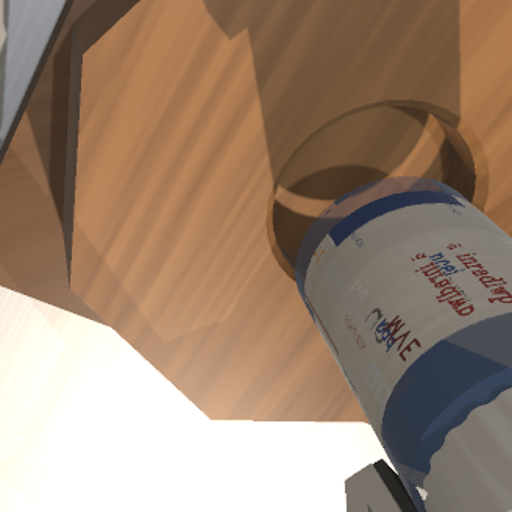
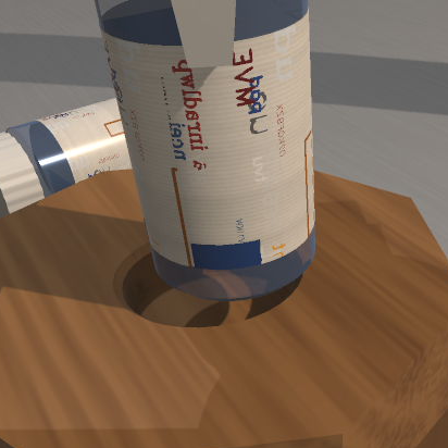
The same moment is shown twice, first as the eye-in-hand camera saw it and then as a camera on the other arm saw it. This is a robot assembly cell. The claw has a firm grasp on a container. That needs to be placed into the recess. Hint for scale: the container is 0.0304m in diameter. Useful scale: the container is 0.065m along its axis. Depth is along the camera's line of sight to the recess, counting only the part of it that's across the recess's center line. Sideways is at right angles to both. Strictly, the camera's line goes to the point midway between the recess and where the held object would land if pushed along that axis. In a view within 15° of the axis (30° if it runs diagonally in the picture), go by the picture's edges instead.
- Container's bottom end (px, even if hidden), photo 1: [382, 254]
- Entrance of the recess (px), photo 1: [376, 206]
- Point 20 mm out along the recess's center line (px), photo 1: [430, 259]
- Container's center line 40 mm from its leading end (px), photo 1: [498, 399]
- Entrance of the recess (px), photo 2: [208, 271]
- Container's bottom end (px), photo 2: [236, 259]
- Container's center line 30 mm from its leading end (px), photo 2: [215, 98]
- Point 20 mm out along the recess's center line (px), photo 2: [195, 174]
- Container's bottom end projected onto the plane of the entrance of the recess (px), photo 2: [238, 279]
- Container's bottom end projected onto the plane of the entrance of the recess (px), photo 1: [371, 242]
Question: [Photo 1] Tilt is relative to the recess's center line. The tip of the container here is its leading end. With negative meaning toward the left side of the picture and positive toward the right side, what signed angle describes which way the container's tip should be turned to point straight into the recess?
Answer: -2°
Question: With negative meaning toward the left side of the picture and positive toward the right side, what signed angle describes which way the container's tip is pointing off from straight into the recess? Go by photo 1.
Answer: +2°
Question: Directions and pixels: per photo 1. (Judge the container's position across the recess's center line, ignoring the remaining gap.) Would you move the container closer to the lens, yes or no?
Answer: Yes
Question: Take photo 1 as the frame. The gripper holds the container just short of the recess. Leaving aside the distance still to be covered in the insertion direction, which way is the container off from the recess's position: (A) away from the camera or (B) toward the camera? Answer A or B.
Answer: A
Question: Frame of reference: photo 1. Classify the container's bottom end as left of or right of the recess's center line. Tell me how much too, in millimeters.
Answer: Left, 4.6 mm
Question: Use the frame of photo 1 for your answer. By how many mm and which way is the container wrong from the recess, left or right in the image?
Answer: 4.6 mm left
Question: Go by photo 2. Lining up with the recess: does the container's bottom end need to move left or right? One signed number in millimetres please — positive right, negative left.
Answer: -5.5
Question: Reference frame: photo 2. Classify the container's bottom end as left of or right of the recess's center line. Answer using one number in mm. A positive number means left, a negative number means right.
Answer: -5.5
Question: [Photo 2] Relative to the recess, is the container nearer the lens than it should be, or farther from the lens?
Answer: Nearer
